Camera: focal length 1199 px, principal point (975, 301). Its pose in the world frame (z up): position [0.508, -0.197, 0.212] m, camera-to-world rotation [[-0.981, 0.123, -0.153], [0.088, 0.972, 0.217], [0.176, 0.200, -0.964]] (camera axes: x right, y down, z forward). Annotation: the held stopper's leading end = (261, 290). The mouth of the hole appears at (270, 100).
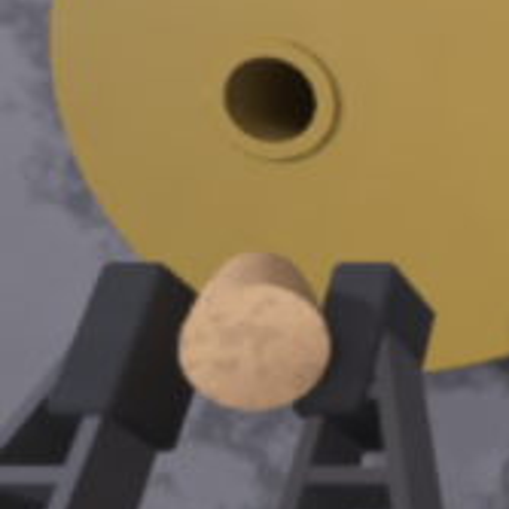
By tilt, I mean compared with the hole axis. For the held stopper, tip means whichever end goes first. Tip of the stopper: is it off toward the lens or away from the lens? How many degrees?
Away from the lens, 19°
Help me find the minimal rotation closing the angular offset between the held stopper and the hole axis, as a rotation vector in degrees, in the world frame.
[1, 19, 0]
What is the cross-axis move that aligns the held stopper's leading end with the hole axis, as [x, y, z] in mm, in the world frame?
[5.8, -20.9, 0.0]
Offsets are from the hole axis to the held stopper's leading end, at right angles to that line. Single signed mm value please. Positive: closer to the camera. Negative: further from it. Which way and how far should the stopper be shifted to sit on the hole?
-2.1
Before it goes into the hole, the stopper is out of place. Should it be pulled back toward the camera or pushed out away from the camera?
Pushed out
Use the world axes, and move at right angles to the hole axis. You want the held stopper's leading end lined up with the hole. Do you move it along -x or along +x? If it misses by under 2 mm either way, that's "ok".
+x
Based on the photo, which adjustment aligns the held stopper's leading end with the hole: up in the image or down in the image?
up
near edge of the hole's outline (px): (313, 88)
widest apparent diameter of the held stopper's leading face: 92 px
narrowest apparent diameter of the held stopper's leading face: 78 px
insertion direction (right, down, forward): [-0.18, -0.20, 0.96]
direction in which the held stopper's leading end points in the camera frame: [-0.49, -0.17, 0.85]
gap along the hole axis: 30.2 mm
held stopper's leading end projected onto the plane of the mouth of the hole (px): (348, 248)
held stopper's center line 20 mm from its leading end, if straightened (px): (179, 329)
